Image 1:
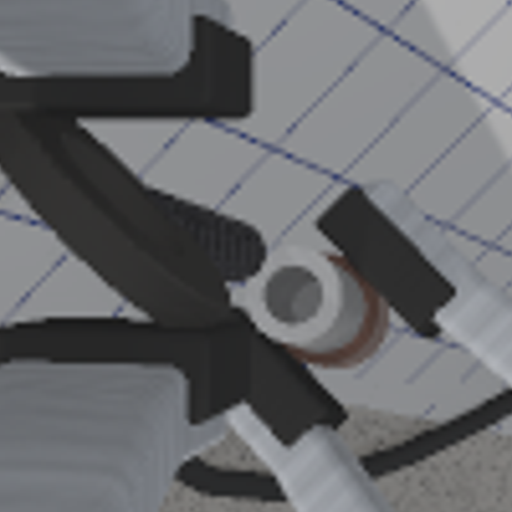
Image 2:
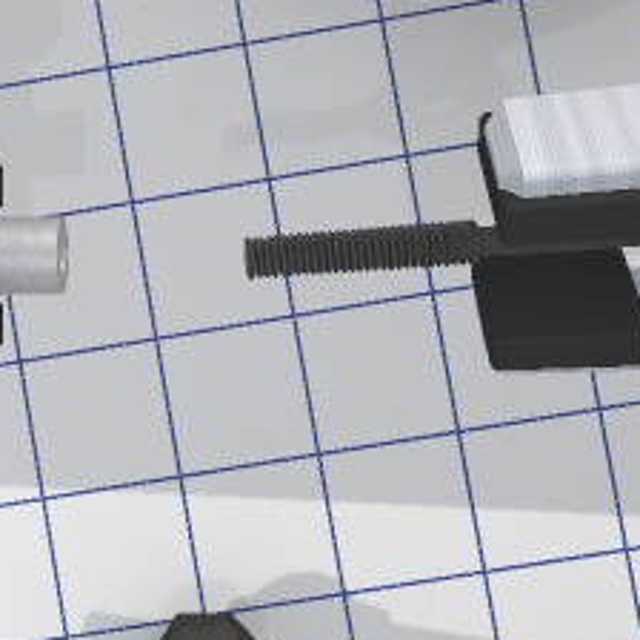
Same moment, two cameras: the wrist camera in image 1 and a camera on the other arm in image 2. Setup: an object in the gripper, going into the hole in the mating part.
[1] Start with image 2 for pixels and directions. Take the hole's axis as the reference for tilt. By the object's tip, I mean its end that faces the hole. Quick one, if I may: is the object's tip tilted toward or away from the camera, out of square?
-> Toward

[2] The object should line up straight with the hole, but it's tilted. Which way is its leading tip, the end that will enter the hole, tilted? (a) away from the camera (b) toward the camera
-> b

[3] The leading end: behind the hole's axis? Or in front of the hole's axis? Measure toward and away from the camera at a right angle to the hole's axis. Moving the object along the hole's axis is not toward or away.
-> behind

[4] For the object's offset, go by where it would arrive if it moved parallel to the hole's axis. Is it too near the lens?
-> No

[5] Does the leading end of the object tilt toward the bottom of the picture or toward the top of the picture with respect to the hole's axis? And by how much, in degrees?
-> down, 4.3°

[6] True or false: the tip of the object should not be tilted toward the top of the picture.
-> False
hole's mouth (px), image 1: [293, 294]
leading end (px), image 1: [238, 252]
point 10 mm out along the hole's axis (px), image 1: [278, 287]
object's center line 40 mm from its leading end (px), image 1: [90, 205]
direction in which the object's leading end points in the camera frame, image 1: [0.35, 0.09, 0.93]
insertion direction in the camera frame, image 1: [0.26, 0.10, 0.96]
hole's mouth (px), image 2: [62, 255]
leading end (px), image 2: [246, 258]
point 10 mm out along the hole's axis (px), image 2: [136, 255]
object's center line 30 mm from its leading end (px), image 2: [489, 240]
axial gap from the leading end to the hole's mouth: 24 mm
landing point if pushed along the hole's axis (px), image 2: [65, 258]
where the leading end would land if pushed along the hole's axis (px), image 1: [279, 274]
